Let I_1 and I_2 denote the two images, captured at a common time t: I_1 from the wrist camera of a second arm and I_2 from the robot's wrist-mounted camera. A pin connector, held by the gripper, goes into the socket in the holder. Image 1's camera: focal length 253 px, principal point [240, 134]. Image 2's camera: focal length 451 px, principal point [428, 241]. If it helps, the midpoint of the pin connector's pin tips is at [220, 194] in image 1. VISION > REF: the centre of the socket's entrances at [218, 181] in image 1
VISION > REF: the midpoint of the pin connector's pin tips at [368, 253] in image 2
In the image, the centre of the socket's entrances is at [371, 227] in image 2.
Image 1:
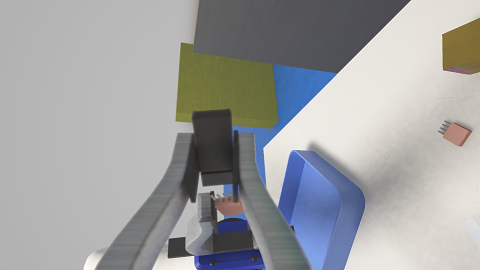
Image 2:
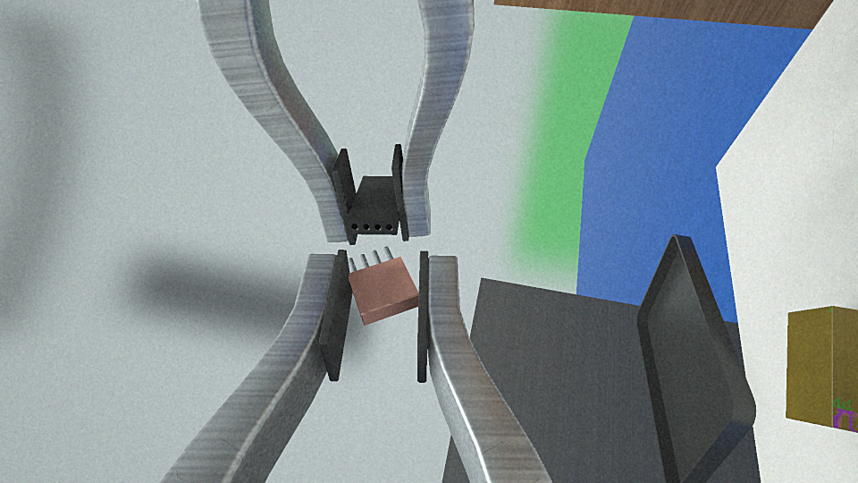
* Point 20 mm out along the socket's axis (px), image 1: [221, 206]
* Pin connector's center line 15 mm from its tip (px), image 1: [231, 205]
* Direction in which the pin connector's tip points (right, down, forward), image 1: [-0.35, -0.60, -0.72]
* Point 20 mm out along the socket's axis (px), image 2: [363, 260]
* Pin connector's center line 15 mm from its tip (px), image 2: [382, 288]
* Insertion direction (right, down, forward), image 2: [0.00, -0.47, 0.89]
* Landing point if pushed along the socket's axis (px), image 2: [373, 233]
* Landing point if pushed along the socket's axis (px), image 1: [219, 178]
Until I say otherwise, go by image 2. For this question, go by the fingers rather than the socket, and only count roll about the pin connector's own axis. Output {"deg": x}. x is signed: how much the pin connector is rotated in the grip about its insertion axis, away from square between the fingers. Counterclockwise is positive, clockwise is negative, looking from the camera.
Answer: {"deg": 7}
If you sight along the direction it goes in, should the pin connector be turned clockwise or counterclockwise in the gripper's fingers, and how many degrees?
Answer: Clockwise, 7 degrees
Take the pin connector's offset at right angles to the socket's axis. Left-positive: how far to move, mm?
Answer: 0.9 mm
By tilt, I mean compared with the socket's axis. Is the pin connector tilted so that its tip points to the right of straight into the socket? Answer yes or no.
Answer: no
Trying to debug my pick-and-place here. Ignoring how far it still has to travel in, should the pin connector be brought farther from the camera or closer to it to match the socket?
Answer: Closer
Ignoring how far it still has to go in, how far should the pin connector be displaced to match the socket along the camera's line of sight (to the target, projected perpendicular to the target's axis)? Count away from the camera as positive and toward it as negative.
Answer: -2.0 mm
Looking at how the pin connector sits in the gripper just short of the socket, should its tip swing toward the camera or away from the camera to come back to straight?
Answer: Its tip should swing 4° away from the camera.
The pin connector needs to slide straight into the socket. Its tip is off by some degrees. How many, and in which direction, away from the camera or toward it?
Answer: 4 degrees, toward the camera.
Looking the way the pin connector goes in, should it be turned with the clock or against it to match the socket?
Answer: With it
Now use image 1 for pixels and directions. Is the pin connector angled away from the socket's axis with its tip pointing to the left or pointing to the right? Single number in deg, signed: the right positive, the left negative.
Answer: -21
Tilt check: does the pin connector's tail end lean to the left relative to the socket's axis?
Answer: No
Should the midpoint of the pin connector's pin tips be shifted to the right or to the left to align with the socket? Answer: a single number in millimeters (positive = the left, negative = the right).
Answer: 0.4
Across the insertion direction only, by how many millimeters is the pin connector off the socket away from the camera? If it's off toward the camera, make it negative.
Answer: +2.1 mm
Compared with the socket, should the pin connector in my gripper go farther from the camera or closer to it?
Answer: It should go closer to the camera.
